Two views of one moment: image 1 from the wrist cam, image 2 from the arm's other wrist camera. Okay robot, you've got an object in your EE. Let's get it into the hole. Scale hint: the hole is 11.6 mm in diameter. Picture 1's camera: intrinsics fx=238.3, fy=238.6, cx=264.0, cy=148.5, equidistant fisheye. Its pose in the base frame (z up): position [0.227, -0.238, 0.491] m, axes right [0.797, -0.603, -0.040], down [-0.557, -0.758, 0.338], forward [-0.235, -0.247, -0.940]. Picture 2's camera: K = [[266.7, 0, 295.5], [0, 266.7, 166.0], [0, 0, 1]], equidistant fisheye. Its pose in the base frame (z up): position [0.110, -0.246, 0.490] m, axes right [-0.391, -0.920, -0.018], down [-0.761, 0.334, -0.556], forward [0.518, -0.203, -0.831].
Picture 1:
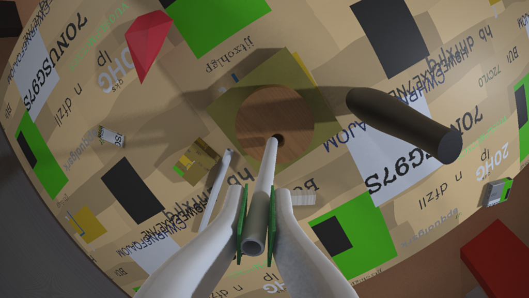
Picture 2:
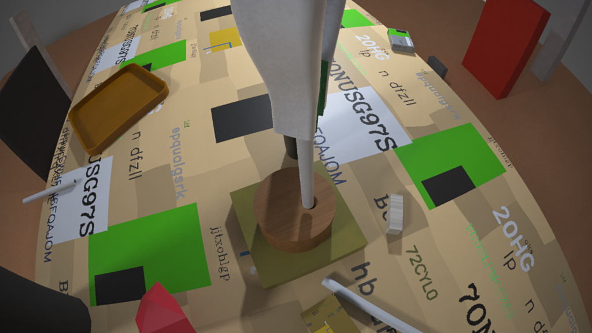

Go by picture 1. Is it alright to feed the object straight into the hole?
Not yet. Tilt the object's rear end 3° right, pivoting on its tip. Shift the object 3.7 mm right. Then guide it straight in.
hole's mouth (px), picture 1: (277, 140)
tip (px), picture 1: (272, 142)
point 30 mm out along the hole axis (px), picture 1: (277, 153)
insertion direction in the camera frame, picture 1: [0.04, -0.34, 0.94]
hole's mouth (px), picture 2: (309, 202)
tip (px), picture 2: (307, 203)
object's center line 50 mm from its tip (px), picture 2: (306, 169)
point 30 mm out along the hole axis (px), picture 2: (310, 183)
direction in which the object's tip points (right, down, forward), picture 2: [0.06, 0.52, 0.85]
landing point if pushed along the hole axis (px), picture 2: (307, 206)
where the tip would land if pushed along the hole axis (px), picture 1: (272, 140)
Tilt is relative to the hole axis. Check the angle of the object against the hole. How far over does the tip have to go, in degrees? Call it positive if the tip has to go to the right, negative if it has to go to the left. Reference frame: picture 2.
-2°
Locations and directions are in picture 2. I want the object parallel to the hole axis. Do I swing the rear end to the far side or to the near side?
far side
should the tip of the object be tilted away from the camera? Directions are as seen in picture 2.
no
